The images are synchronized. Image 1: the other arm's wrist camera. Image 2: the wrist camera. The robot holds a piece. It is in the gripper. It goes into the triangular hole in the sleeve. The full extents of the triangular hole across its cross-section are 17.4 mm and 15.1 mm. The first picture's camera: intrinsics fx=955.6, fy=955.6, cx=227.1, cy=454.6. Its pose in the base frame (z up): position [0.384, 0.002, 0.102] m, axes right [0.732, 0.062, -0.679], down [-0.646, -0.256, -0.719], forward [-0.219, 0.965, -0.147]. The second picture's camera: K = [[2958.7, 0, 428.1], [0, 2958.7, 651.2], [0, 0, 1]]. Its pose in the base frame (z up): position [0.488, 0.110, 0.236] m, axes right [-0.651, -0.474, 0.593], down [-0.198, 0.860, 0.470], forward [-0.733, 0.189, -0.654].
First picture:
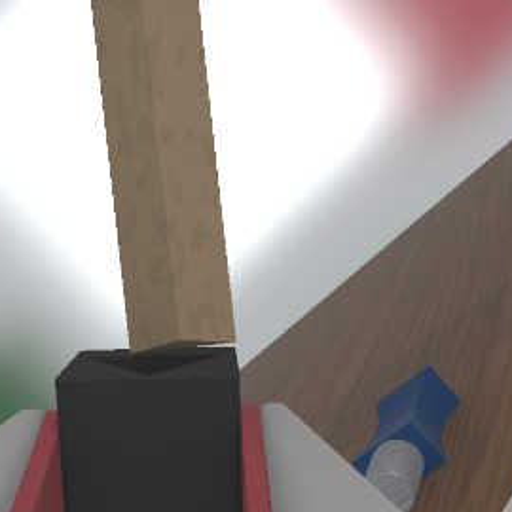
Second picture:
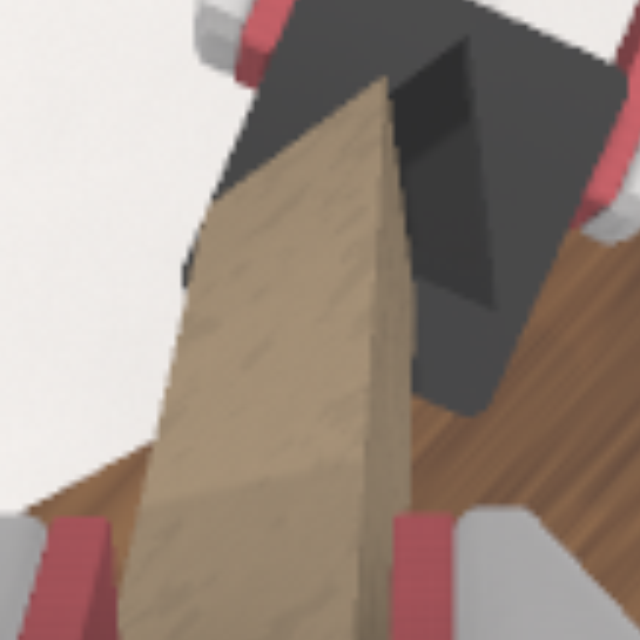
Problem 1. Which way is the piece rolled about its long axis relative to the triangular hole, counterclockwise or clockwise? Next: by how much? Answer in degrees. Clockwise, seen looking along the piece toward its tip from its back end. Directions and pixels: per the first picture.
counterclockwise, 1°

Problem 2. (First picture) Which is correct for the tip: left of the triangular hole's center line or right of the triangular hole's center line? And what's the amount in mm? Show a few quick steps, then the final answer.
Tip at [182, 345], triangular hole at [152, 362]
Gap along the axis ≈ 1.7 mm
Pushed straight in, it lands at [182, 358]
Its miss has a component of 30.1 px right
Scale that way ≈ 7.87 px/mm
Offset = 30.1 / 7.87 = 3.8 mm
=> right, 3.8 mm

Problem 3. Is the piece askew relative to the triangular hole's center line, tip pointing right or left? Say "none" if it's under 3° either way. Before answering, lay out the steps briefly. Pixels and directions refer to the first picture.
Tip at [182, 345]
30 mm back along its center line: [156, 109]
If it were straight, that would be at [173, 96]
The difference has a component of 17.3 px left
At about 8.11 px/mm, that's 17.3 / 8.11 = 2.1 mm
Its back end leans asin(2.1 / 30) = 4° that way, so its tip points right
=> right

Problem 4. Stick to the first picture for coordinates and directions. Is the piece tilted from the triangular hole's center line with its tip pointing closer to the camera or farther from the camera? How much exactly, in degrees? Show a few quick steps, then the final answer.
If it were straight, the piece would be seen about 82° from end-on
It's seen about 95° from end-on
Its back end leans 95 - 82 = 13° farther from the camera, so its tip points closer to the camera
=> closer, 13°

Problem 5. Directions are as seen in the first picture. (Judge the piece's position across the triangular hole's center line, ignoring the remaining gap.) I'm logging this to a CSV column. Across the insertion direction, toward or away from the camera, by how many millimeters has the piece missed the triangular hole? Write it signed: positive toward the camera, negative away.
-2.0

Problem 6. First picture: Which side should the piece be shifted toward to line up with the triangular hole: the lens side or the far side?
the lens side
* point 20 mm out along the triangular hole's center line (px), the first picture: [145, 198]
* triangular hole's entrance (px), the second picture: [403, 183]
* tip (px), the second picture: [335, 193]
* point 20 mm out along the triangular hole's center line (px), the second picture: [405, 207]
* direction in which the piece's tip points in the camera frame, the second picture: [0.00, -0.45, 0.90]
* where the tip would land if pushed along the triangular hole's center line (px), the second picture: [335, 191]

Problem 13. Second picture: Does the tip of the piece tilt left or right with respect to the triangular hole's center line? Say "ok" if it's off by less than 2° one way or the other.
ok
